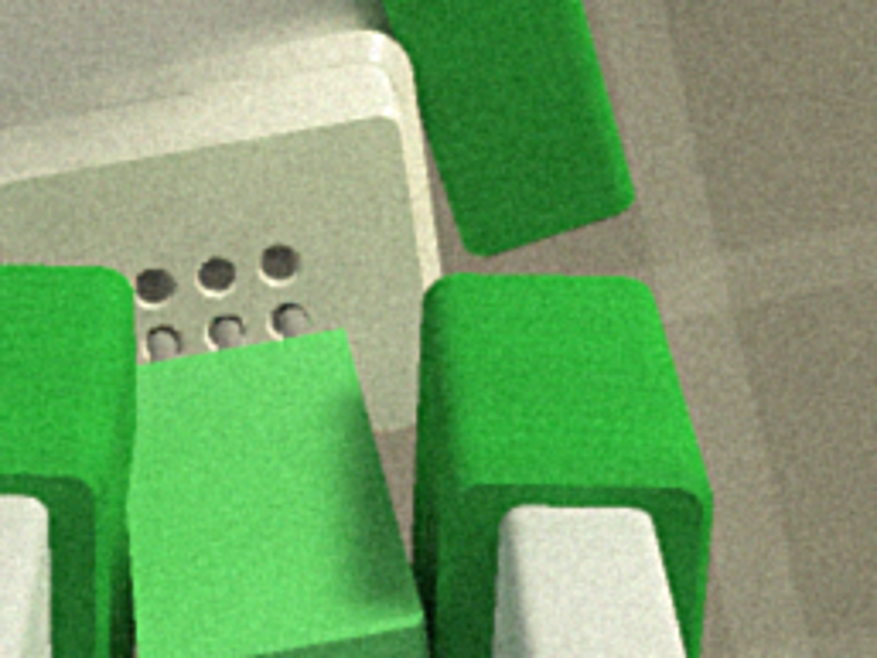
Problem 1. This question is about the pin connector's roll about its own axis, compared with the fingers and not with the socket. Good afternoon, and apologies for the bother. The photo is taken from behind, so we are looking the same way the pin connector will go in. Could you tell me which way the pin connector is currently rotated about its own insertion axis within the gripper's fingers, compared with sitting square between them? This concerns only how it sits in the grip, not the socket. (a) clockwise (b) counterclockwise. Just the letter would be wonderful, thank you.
b
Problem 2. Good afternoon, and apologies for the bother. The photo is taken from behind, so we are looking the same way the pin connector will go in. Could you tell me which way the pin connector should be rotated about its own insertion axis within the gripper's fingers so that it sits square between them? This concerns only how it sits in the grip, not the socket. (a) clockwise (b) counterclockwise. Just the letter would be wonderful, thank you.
a
